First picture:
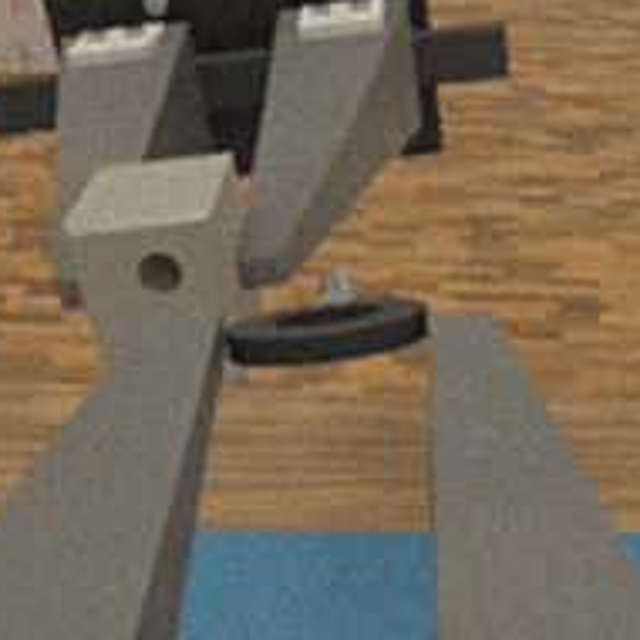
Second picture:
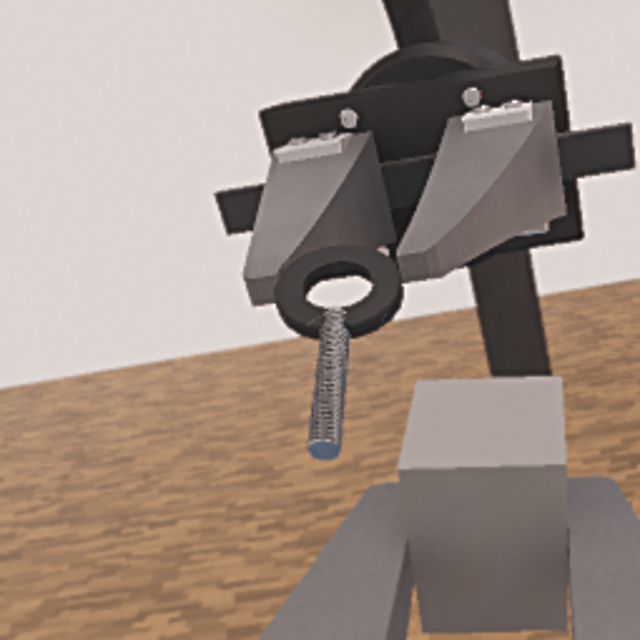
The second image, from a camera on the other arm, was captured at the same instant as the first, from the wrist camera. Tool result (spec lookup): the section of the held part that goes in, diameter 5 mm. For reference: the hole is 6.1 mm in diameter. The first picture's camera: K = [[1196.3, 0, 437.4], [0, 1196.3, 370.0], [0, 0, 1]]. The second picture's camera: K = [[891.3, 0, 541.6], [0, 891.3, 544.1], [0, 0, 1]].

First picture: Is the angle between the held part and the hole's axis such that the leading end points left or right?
right
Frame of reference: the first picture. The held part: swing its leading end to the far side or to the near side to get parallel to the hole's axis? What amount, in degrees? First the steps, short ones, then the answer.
If it were straight, the held part would be seen about 25° from end-on
It's seen about 8° from end-on
Its back end leans 25 - 8 = 17° to the near side, so its leading end points to the far side
Final answer: near side, 17°
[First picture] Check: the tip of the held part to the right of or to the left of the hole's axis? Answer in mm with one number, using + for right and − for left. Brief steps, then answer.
Leading end at (339, 284), hole at (160, 273)
Gap along the axis ≈ 0.8 mm
Pushed straight in, it lands at (340, 281)
Its miss has a component of 176.3 px right
Scale that way ≈ 7.46 px/mm
Offset = 176.3 / 7.46 = 23.6 mm
Final answer: 23.6
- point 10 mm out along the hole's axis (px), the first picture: (146, 305)
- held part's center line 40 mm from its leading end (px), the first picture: (326, 336)
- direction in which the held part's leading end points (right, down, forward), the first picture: [-0.05, -0.20, 0.98]
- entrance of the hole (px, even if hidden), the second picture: (482, 424)
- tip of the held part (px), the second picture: (323, 451)
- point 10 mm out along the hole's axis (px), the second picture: (485, 391)
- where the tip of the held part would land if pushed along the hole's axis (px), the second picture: (322, 454)
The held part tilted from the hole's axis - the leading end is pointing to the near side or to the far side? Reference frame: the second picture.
far side
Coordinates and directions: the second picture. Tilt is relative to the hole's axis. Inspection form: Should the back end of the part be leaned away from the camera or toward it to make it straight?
The back end should be leaned 15° away from the camera.
